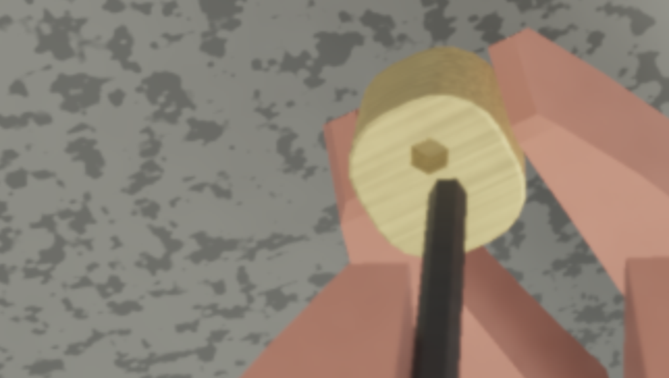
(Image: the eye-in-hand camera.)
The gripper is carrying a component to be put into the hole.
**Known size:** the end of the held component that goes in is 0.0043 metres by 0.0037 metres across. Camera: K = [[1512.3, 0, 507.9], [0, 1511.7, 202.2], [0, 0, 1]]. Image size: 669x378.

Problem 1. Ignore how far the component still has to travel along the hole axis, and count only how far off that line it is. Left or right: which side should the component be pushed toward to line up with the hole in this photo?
left

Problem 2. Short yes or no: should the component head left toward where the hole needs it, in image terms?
Yes

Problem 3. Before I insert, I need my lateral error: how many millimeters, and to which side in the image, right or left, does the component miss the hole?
2.4 mm, right

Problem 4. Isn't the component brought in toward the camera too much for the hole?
Yes
